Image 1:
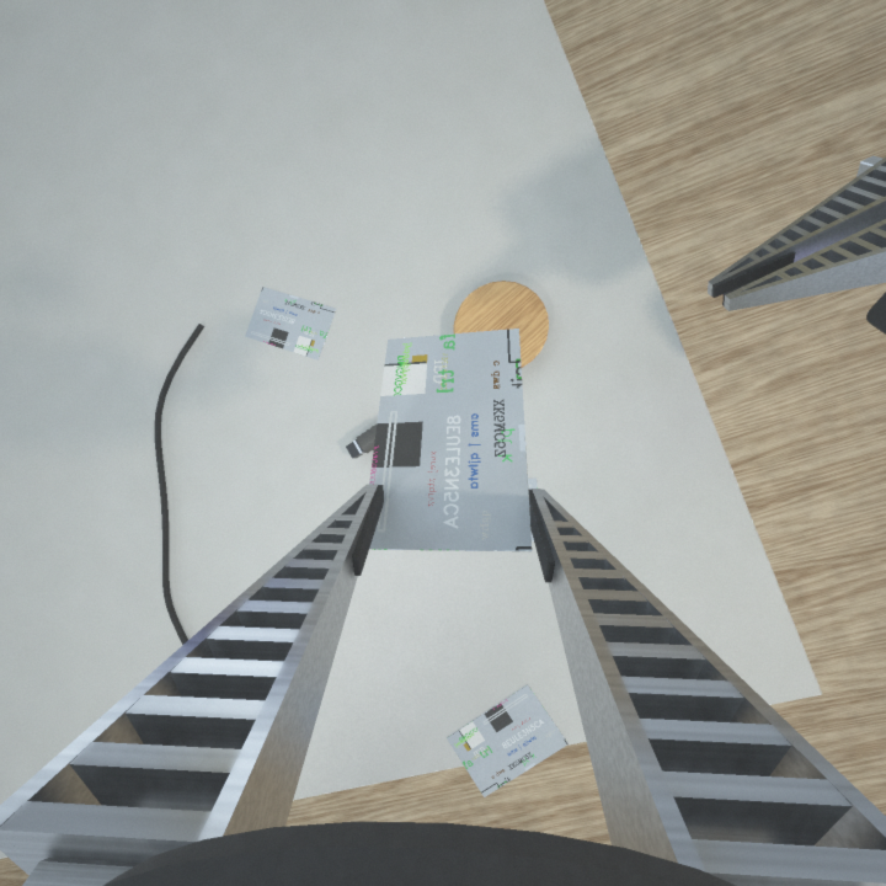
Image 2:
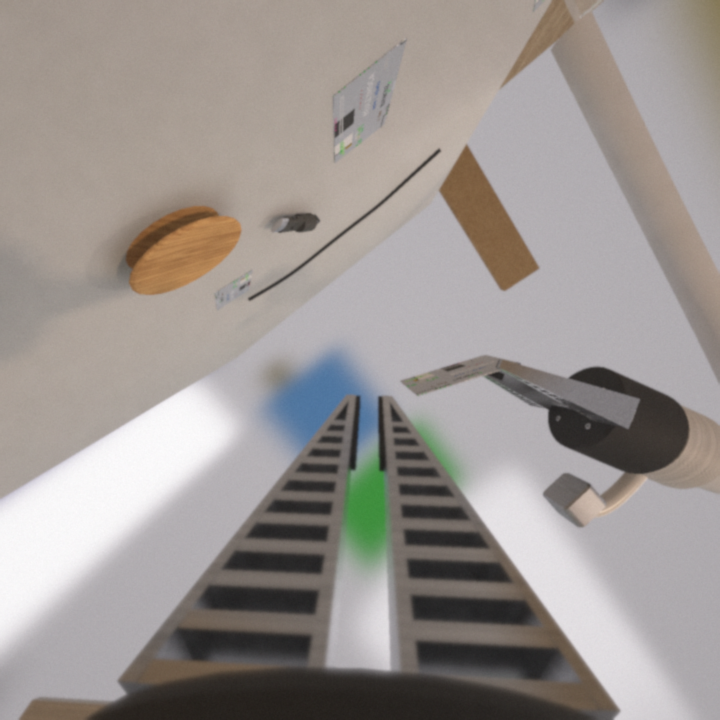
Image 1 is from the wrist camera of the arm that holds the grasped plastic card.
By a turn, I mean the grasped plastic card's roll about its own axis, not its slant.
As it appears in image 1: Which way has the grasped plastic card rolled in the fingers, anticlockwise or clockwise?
Anticlockwise
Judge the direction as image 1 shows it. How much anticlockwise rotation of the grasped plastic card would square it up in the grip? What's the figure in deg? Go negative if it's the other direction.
-8
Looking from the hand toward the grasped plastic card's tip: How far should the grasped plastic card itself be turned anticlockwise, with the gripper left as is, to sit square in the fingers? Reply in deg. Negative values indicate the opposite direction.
-8
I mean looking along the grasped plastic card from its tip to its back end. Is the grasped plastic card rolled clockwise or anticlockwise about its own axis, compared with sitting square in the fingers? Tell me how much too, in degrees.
8° clockwise
